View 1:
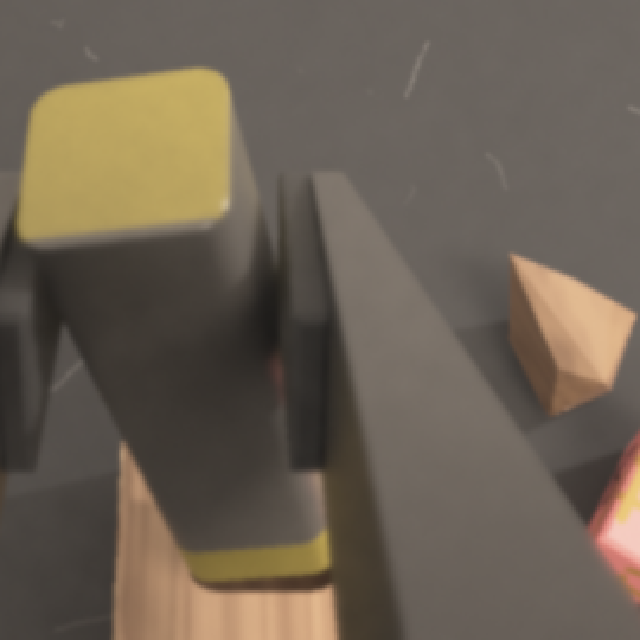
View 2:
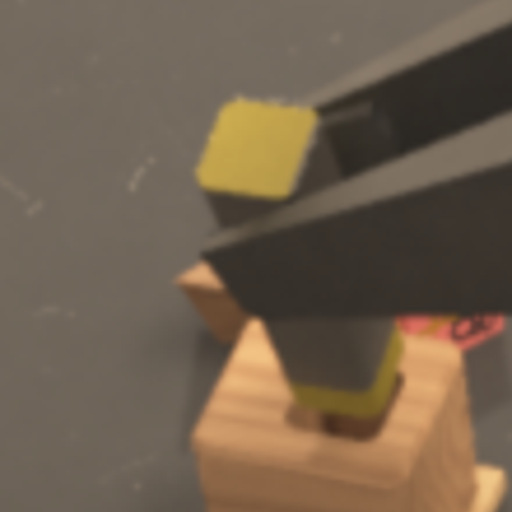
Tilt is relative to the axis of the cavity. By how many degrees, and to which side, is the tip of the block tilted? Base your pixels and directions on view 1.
11° to the right
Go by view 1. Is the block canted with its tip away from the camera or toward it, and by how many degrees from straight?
Tip toward the camera, 2°
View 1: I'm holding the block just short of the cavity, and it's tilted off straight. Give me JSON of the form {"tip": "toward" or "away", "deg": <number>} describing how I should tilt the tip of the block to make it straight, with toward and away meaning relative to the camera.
{"tip": "away", "deg": 2}
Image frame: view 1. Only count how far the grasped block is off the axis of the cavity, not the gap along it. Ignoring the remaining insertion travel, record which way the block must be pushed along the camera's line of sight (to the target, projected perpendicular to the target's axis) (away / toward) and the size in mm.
Away, 1.7 mm
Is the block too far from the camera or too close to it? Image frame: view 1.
Too close to the camera, by 1.7 mm.
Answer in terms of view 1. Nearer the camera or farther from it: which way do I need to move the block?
Farther from it.
